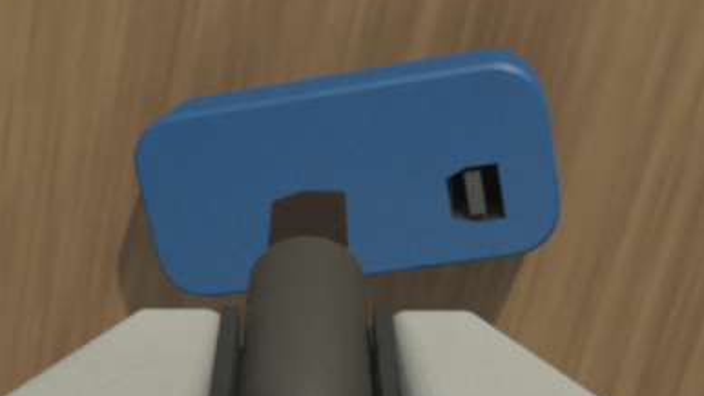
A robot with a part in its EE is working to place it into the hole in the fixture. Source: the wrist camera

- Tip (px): [307, 224]
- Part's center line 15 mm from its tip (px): [306, 307]
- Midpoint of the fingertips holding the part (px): [306, 344]
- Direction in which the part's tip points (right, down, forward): [-0.03, -0.44, 0.90]
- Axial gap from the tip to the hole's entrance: 43.5 mm
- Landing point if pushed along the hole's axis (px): [354, 127]
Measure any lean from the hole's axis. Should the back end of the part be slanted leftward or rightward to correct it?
It should be slanted leftward.
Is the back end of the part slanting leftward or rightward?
It slants rightward.
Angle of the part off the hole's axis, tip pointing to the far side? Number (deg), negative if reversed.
-9
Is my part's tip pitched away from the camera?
No.
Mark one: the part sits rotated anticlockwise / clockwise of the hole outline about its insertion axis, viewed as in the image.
clockwise
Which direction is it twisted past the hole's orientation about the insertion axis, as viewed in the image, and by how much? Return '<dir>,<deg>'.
clockwise,13
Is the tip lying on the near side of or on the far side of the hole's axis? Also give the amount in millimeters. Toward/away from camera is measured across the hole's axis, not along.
6.2 mm to the near side
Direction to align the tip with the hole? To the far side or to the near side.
Far side
